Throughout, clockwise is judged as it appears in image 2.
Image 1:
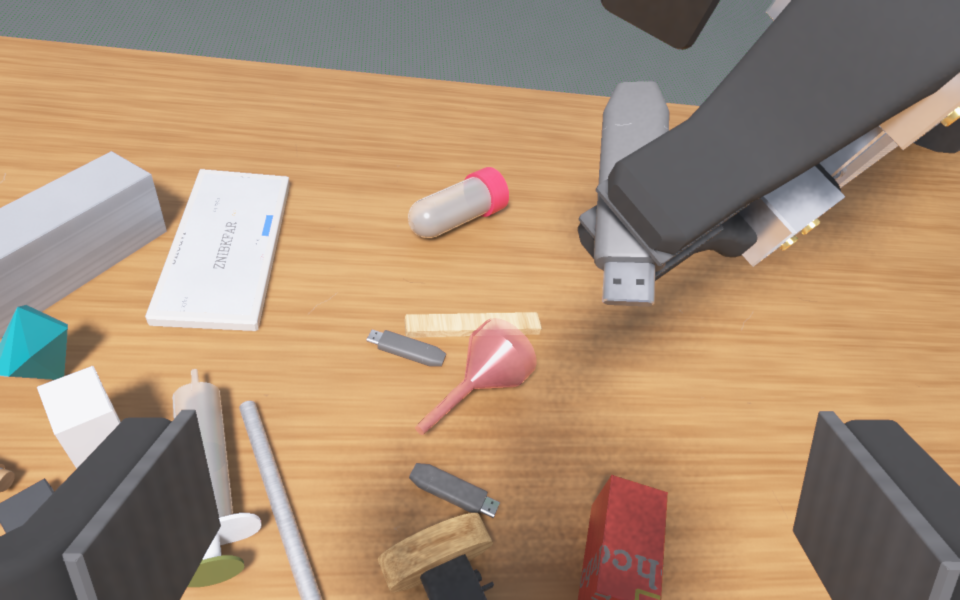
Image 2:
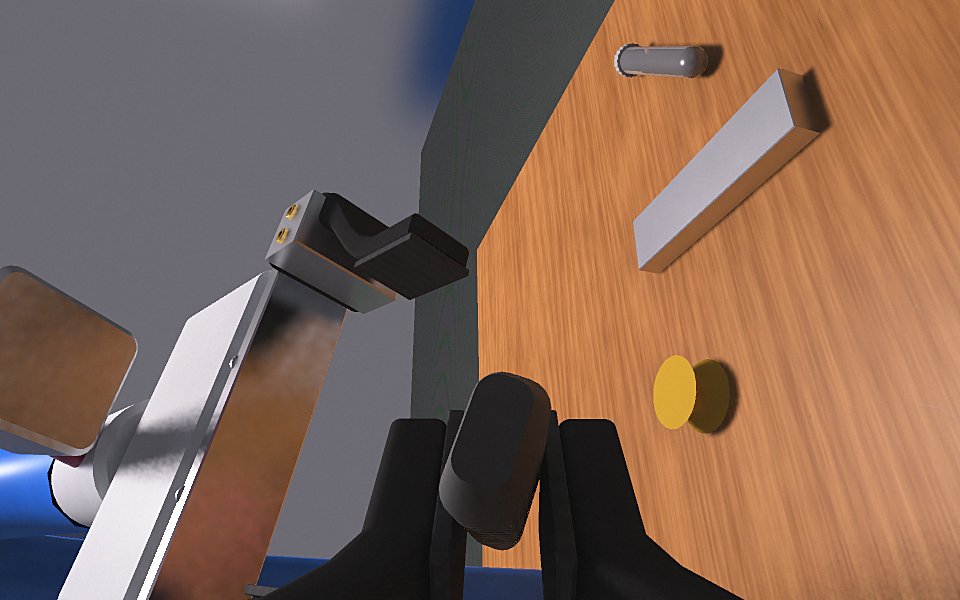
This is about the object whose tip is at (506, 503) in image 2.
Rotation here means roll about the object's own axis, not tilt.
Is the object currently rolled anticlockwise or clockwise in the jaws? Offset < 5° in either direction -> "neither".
Clockwise
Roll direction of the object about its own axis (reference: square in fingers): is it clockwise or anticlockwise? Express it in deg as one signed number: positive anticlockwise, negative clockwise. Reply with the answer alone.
-19
